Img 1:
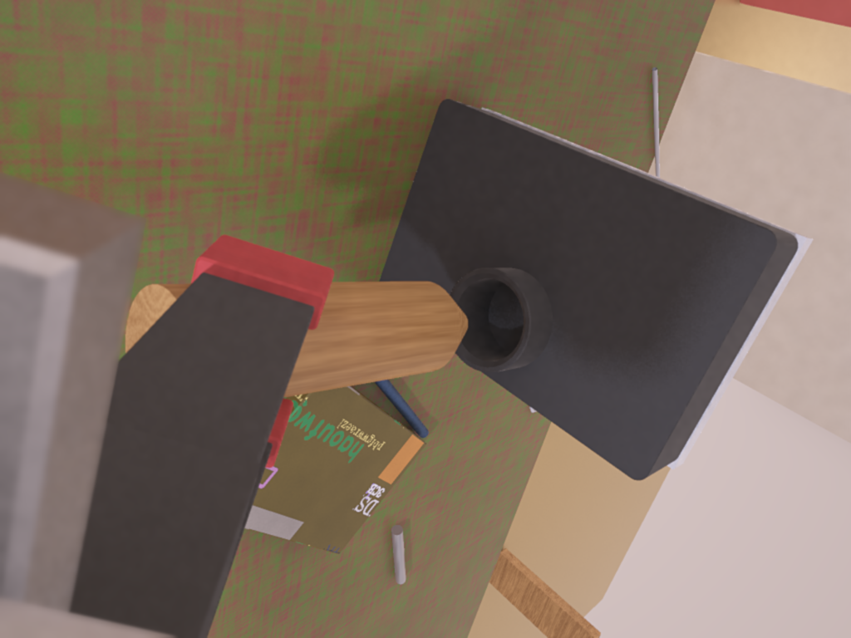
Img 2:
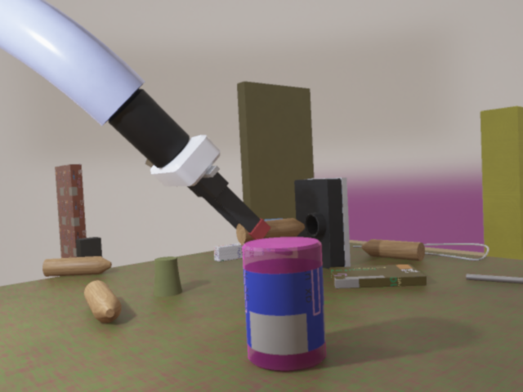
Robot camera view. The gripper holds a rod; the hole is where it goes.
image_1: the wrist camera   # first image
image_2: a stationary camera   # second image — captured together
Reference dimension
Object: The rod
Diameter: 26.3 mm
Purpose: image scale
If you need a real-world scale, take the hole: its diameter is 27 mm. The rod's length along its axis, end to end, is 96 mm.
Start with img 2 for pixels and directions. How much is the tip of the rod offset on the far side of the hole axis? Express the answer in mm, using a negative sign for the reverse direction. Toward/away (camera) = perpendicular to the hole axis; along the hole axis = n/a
-0.2
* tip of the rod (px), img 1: [457, 323]
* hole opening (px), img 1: [485, 320]
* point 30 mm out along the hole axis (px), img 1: [424, 325]
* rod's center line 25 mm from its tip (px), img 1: [402, 328]
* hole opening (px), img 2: [311, 225]
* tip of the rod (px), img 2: [303, 226]
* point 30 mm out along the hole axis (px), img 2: [293, 227]
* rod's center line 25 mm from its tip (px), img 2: [287, 228]
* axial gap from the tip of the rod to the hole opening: 14.2 mm
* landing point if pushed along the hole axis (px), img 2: [311, 225]
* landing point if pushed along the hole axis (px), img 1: [484, 320]
